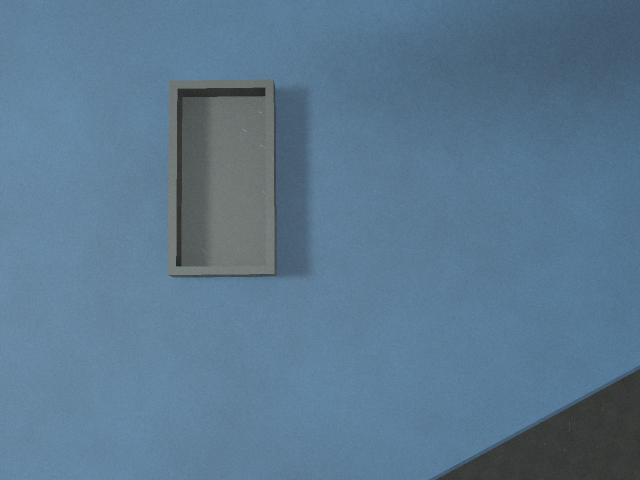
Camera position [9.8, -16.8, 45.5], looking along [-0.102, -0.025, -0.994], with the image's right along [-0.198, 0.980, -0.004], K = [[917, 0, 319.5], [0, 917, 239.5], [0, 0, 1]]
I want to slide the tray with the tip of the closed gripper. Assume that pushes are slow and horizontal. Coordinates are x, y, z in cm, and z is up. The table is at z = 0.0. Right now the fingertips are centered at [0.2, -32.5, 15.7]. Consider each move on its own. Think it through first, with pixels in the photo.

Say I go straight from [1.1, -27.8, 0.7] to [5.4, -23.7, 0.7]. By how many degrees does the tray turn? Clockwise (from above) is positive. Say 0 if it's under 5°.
Center of mass: [224, 180]
Path: [140, 120] to [202, 220]
Looking along the push, its line passes 1.9 cm right of the center of mass.
Pushing on the right turns it counterclockwise.
Answer: -17

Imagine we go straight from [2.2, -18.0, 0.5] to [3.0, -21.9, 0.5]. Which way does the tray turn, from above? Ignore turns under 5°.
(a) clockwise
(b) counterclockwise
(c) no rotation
Center of mass: [224, 180]
Path: [330, 181] to [248, 182]
Looking along the push, its line passes 0.1 cm left of the center of mass.
That leaves almost no lever to turn it.
Answer: c

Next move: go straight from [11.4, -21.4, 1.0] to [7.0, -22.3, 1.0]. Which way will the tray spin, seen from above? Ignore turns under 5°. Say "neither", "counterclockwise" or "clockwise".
Center of mass: [224, 180]
Path: [223, 350] to [223, 259]
The line of the push goes through the center of mass.
That leaves almost no lever to turn it.
Answer: neither

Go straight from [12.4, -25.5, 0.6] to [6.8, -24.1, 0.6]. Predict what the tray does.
Center of mass: [224, 180]
Path: [136, 355] to [190, 248]
The line of the push goes through the center of mass.
That leaves almost no lever to turn it.
Answer: It slides along with almost no turn.

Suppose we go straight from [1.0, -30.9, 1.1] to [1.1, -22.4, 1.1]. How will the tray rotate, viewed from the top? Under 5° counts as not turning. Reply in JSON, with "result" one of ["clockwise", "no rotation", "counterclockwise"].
Center of mass: [224, 180]
Path: [78, 105] to [246, 140]
Looking along the push, its line passes 2.1 cm left of the center of mass.
Pushing on the left turns it clockwise.
Answer: {"result": "clockwise"}
